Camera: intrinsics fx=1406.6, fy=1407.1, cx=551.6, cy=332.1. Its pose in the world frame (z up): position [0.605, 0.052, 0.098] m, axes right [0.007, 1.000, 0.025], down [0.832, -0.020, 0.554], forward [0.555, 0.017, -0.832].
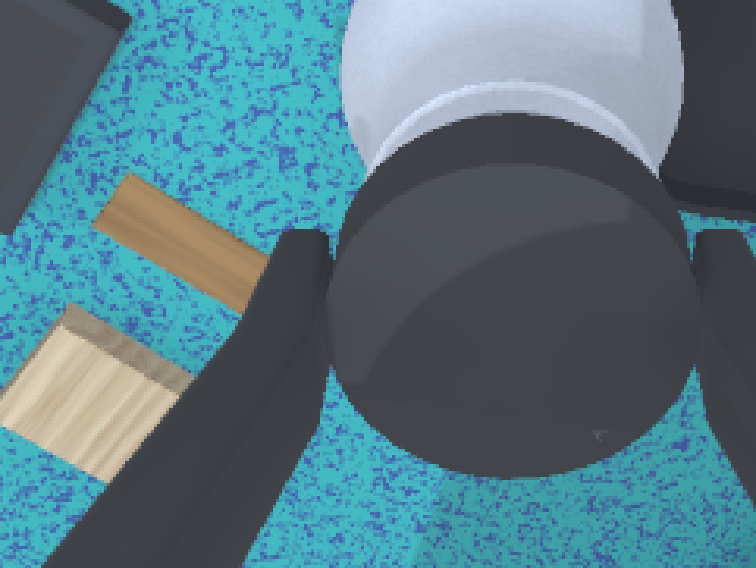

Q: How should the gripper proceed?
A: It's lined up and straight, so push it straight on.
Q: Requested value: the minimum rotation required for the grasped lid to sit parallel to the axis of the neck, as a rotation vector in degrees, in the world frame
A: [0, 0, 0]
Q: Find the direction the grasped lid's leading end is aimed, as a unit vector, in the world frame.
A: [0.00, 0.00, -1.00]
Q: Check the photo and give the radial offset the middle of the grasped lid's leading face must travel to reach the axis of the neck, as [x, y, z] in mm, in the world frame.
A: [0.0, 0.0, 0.0]
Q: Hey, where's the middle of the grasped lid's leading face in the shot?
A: (513, 274)
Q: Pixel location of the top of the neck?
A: (513, 224)
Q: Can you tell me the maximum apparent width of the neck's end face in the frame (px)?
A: 291
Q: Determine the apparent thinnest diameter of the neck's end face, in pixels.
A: 254
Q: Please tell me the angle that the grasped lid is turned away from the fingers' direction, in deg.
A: 0
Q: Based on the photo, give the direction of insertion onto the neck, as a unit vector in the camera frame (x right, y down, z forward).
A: [-0.03, -0.55, 0.83]
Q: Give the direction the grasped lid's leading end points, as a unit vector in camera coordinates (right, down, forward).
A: [-0.03, -0.55, 0.83]
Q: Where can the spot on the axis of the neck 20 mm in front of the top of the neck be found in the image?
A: (513, 319)
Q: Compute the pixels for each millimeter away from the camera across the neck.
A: 7.6
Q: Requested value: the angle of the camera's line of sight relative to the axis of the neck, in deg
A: 29
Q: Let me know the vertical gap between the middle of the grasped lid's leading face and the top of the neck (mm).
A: 11
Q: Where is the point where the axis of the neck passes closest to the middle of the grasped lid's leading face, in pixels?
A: (513, 274)
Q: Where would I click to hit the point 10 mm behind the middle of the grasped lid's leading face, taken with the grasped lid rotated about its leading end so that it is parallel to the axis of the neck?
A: (513, 324)
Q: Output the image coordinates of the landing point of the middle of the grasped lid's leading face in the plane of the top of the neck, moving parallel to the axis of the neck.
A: (513, 224)
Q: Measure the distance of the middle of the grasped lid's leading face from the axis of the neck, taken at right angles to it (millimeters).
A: 0
